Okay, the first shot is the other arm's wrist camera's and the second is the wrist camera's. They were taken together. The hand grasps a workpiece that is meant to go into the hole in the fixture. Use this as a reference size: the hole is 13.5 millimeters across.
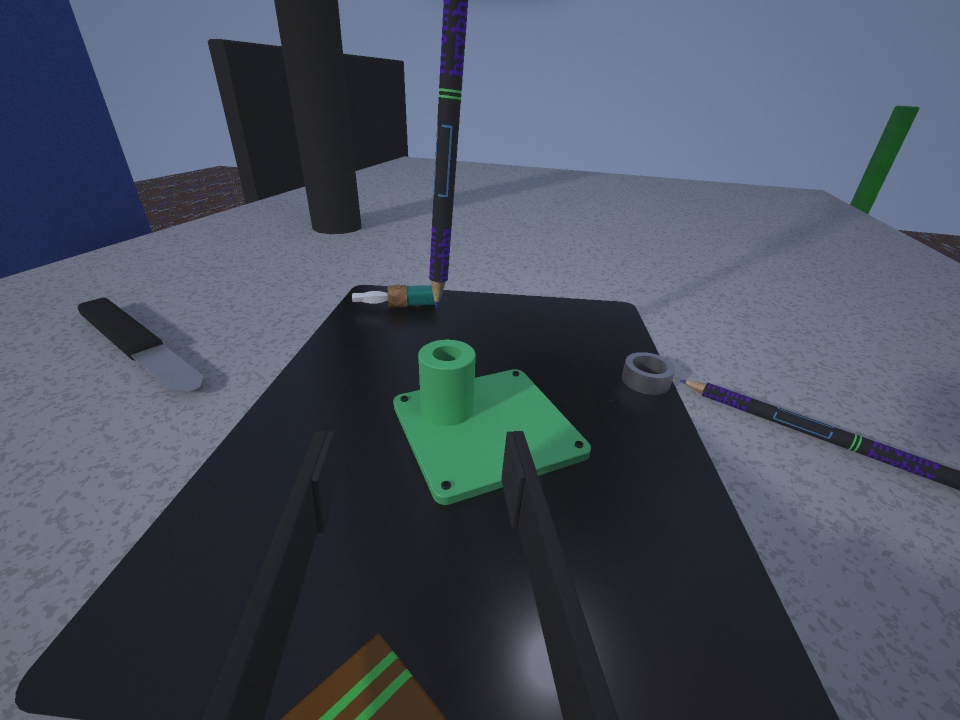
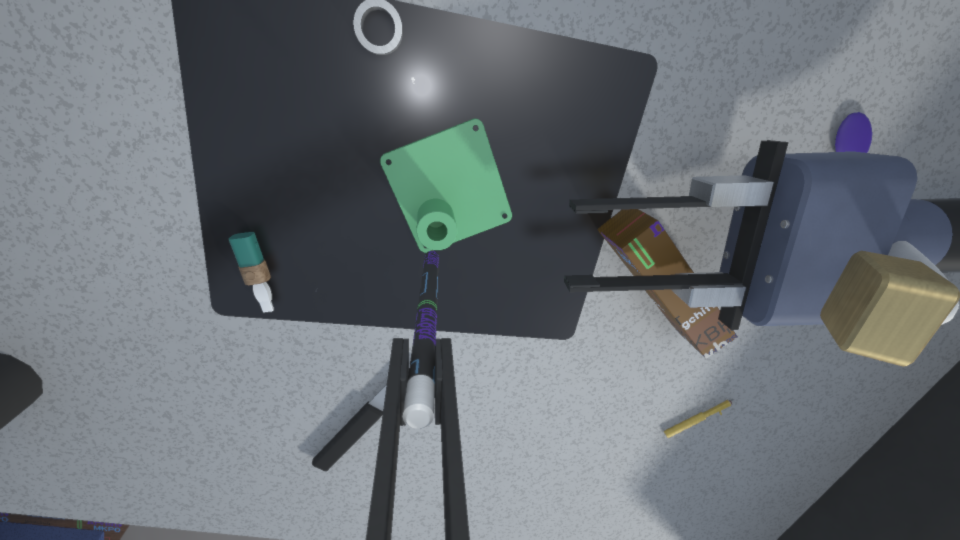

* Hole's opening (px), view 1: (447, 353)
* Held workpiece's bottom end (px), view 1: (436, 307)
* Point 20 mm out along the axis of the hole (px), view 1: (446, 314)
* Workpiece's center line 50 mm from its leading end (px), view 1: (444, 188)
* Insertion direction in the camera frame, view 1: [-0.03, 0.85, 0.53]
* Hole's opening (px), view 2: (437, 231)
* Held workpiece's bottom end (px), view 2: (432, 250)
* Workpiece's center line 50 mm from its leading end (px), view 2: (429, 281)
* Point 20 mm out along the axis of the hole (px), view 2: (438, 242)
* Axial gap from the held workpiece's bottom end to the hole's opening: 21.3 mm
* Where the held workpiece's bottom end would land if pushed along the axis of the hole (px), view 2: (431, 238)
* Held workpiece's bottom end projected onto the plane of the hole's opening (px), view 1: (437, 349)
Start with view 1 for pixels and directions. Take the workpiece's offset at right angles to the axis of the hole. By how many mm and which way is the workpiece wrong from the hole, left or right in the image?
4.4 mm left
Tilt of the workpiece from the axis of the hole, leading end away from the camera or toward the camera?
Toward
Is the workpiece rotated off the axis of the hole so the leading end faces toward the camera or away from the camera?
Toward
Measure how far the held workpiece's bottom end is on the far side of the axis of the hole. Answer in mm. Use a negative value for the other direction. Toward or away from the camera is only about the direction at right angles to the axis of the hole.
3.8
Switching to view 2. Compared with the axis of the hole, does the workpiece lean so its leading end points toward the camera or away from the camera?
Away
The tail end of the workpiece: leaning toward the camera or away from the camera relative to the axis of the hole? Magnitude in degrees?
Toward, 4°
